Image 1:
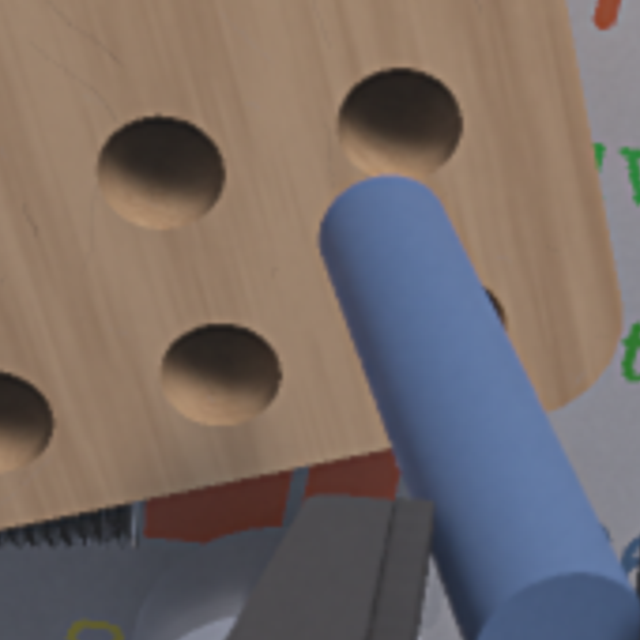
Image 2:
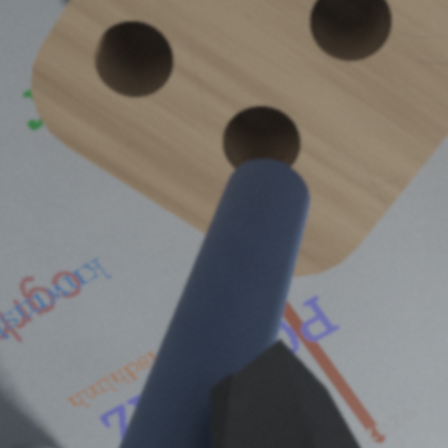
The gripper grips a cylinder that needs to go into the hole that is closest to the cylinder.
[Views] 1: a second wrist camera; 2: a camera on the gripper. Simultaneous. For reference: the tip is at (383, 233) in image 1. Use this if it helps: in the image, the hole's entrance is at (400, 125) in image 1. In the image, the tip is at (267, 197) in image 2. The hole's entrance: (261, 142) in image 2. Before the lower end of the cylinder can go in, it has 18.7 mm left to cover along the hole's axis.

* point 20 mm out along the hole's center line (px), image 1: (407, 243)
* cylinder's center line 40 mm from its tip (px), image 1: (531, 577)
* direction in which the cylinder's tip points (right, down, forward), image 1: [-0.31, -0.43, 0.85]
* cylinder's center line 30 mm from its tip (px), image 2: (204, 389)
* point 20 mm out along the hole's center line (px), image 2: (255, 211)
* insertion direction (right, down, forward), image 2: [0.05, -0.29, 0.96]
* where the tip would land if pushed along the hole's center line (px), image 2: (271, 134)
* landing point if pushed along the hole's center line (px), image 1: (378, 124)
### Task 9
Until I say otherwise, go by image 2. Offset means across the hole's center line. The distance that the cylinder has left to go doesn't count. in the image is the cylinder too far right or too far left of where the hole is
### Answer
too far right
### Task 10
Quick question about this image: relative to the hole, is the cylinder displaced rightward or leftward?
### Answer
It's displaced rightward.
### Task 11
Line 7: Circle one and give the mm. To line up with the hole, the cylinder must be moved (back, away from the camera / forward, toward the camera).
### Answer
Back, away from the camera, 1.2 mm
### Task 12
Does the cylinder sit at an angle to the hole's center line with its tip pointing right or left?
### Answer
right
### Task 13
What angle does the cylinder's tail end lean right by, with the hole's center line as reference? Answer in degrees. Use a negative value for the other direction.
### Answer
-7
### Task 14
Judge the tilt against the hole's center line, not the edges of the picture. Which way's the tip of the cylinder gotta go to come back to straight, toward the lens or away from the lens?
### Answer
Away
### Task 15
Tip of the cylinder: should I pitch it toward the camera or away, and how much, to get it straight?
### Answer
Away, 7°
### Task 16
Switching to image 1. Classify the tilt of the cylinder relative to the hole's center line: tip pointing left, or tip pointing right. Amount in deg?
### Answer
left, 10°
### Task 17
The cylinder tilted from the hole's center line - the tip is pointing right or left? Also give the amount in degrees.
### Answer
left, 10°
